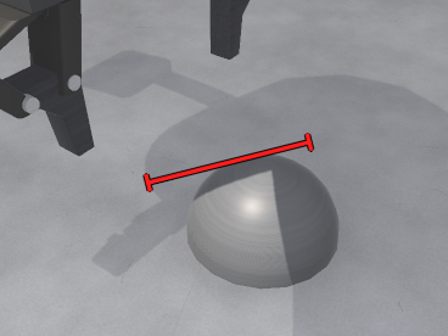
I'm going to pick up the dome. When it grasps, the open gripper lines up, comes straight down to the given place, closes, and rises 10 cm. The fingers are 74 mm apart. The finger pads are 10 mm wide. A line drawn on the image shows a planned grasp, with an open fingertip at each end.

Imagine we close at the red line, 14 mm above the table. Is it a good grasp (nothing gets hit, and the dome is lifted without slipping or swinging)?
No.
